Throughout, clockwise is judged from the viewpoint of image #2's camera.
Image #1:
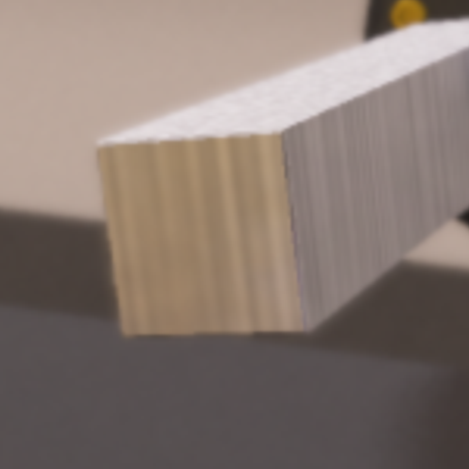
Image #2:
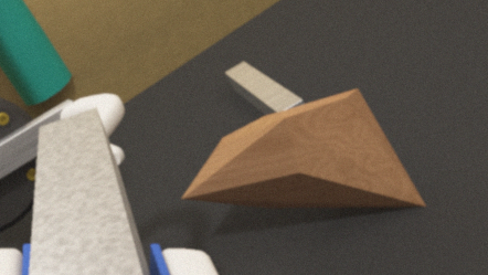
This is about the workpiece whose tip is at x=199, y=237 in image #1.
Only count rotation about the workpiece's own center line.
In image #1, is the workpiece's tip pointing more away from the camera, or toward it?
Toward
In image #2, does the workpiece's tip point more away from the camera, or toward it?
Away
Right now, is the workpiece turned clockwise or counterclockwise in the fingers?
Counterclockwise
